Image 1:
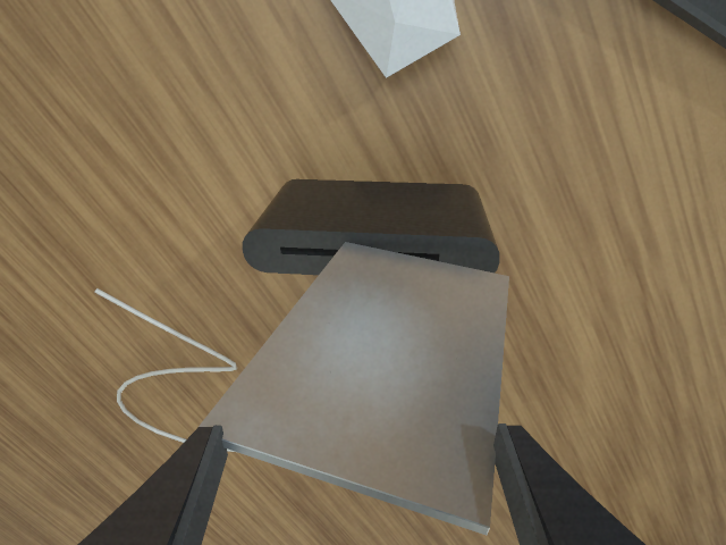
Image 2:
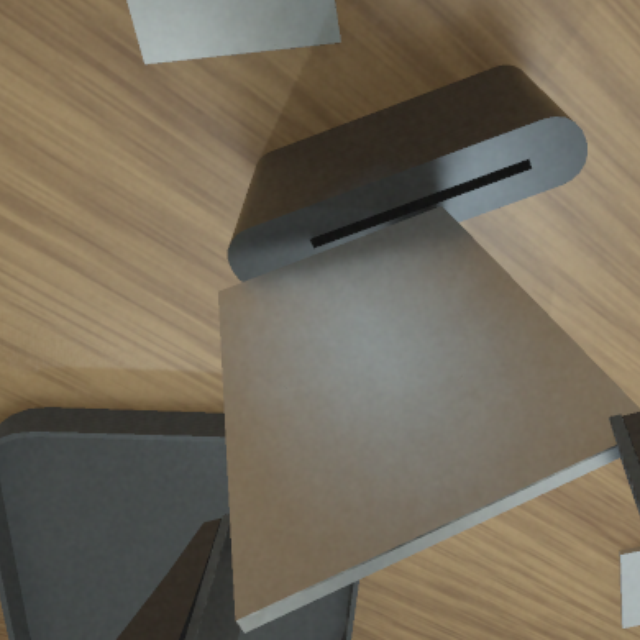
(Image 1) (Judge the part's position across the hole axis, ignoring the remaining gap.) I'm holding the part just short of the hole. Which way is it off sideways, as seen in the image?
Right.

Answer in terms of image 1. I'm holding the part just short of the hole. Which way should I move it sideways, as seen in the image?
Left.

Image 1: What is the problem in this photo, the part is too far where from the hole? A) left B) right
B

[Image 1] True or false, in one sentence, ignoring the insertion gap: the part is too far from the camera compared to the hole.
False, it is not too far from the camera.

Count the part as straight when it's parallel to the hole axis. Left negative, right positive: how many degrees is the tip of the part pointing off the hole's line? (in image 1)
11.8°

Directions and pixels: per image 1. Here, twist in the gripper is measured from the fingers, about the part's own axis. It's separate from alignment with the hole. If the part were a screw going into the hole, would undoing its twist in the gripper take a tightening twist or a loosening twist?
It would take a loosening twist of 4.4 degrees.

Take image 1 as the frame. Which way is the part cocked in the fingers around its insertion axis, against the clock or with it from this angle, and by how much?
With the clock, 4.4°

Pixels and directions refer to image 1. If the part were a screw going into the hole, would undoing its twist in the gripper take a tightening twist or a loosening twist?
It would take a loosening twist of 4.4 degrees.

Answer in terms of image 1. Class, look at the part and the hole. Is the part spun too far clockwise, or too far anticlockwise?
clockwise

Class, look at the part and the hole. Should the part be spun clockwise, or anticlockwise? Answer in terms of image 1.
anticlockwise
